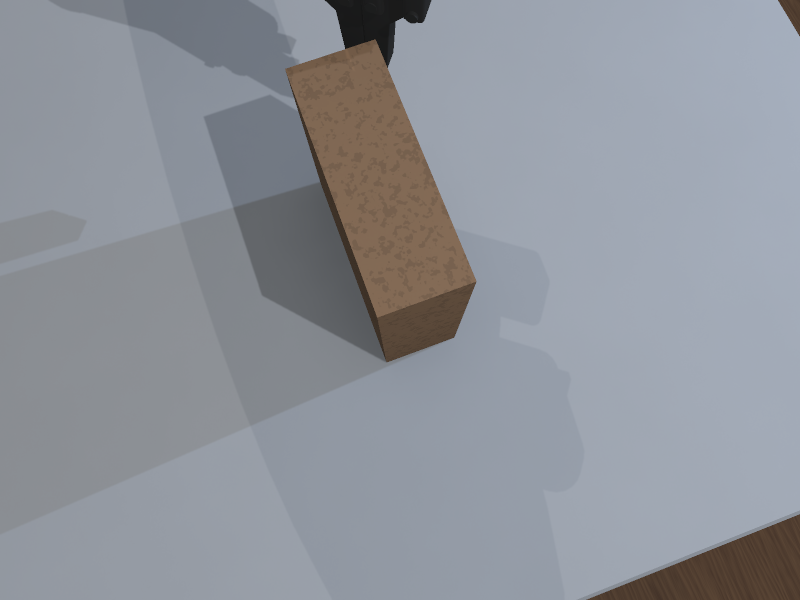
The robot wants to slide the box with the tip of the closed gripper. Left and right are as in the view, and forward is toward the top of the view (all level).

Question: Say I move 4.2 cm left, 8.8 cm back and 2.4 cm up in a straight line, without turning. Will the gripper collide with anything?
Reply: Yes.
